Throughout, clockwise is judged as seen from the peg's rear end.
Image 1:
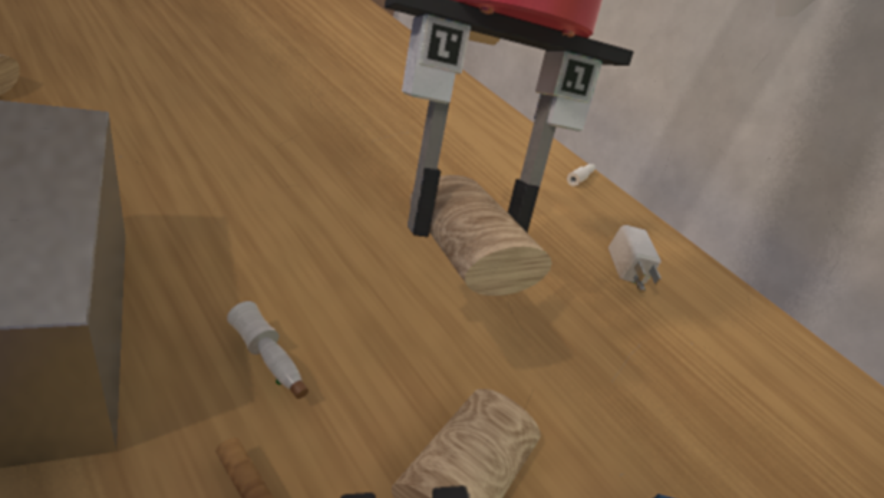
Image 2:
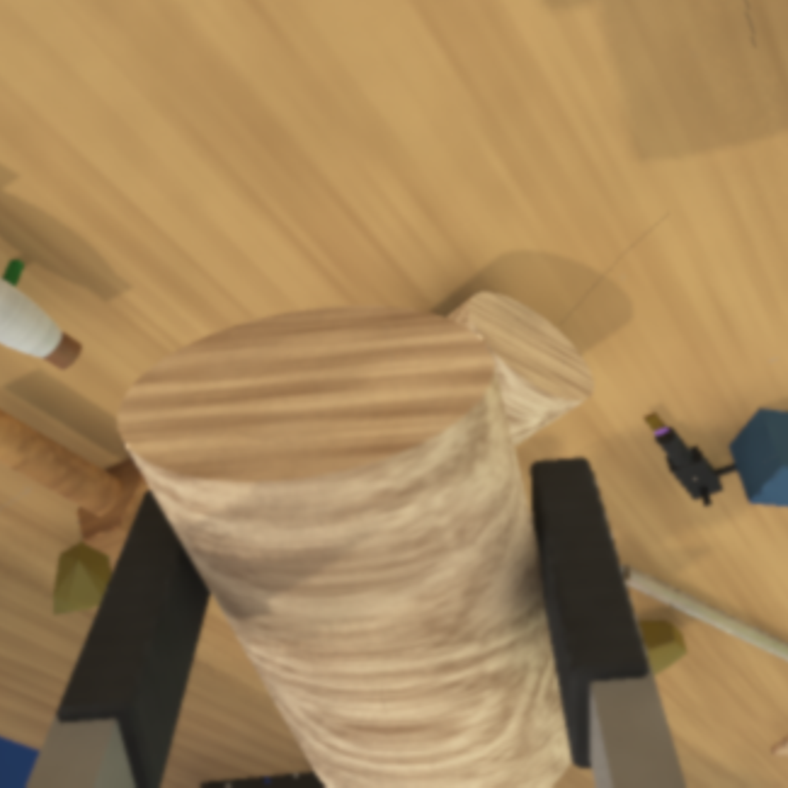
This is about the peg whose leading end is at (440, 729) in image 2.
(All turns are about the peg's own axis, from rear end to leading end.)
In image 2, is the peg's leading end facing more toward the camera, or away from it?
away
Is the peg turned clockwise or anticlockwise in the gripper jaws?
clockwise
